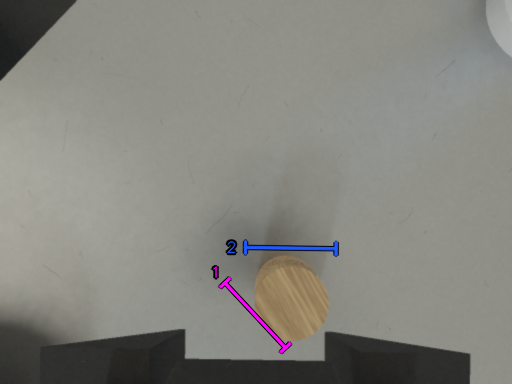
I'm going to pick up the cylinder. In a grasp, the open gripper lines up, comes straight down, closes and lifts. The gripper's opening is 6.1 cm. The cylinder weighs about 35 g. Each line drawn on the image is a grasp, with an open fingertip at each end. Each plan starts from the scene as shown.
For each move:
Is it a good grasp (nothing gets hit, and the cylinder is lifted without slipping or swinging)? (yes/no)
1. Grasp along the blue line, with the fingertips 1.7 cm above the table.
no
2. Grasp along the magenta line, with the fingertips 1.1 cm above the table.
no
